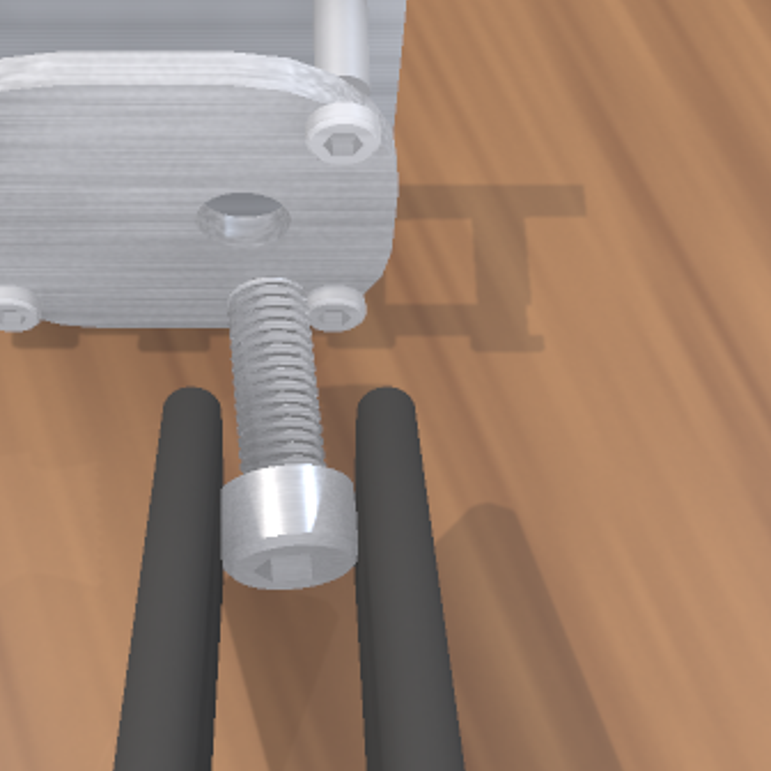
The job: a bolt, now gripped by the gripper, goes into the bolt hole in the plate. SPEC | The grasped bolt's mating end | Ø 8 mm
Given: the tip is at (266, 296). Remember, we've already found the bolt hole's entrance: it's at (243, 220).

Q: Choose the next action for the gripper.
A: Swing the bolt's tail end 5.1 deg left, pivoting on its tip. Move the bolt 2.3 mm left and 3.5 mm towards the camera. Then slide it straight in.
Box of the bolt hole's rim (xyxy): [196, 192, 290, 247]
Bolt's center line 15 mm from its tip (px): (280, 435)
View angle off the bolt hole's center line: 55.3 deg
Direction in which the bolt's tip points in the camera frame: [-0.09, -0.90, 0.43]
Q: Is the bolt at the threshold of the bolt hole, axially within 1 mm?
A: No
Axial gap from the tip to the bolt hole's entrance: 6.4 mm
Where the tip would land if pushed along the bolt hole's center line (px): (267, 241)
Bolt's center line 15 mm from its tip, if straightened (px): (265, 435)
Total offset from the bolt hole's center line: 4.2 mm
